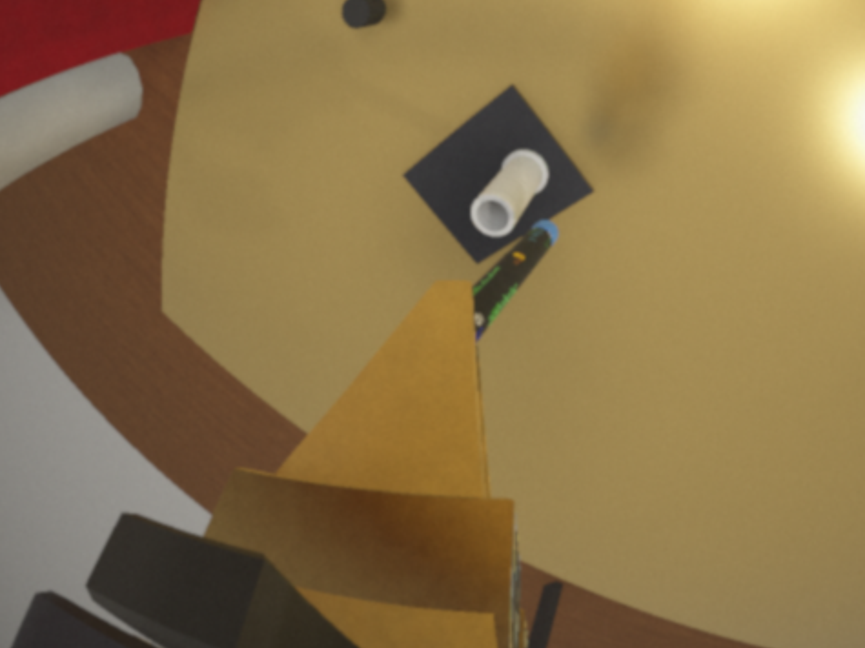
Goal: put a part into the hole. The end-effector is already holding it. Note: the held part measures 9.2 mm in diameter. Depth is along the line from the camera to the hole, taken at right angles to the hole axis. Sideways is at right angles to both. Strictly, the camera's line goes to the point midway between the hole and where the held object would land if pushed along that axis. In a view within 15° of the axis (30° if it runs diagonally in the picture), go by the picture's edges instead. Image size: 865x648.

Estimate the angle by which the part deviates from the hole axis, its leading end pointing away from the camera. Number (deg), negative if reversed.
9.9

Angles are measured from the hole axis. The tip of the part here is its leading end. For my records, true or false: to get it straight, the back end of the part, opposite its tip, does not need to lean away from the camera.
False

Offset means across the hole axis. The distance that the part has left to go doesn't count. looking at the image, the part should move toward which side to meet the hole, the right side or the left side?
the left side

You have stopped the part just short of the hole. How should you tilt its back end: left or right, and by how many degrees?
Right, 6.5°
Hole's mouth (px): (492, 216)
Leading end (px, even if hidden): (546, 231)
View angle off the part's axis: 20.6°
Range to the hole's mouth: 18.8 cm
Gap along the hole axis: 7 mm
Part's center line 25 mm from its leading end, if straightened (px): (528, 268)
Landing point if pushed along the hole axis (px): (550, 223)
